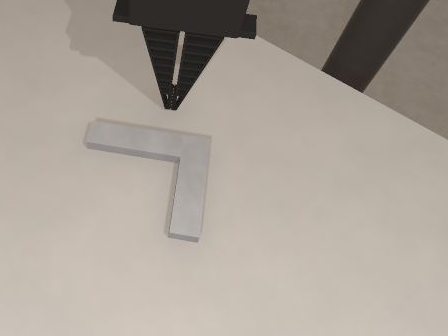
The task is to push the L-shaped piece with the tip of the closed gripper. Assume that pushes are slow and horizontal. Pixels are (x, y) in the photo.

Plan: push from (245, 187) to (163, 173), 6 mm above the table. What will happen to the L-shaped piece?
It slides, and turns clockwise by about 5° (seen from above).
